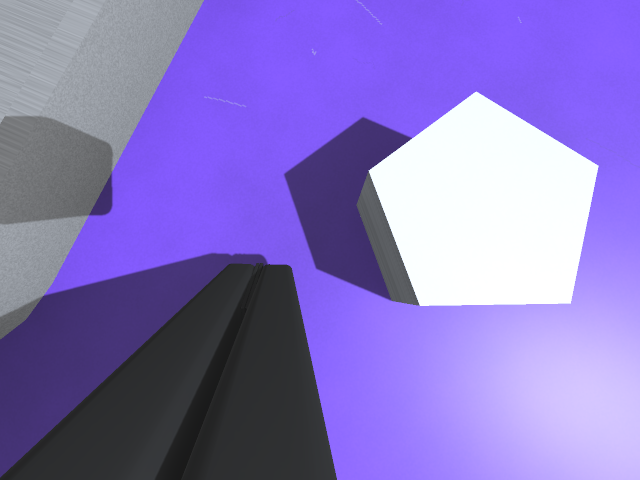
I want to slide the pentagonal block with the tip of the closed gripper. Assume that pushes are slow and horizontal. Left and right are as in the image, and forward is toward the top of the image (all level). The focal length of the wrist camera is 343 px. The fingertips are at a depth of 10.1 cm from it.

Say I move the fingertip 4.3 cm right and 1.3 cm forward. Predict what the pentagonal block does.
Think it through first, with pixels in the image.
The push goes from (261, 279) to (405, 236).
In the image, it goes mostly right.
The center of mass is at (458, 219). Projected to the push's height, it's at (449, 223).
The push's line passes through the center of mass.
Pushing right, through the center of mass, slides it with almost no turn.
Answer: It slides along with almost no turn.
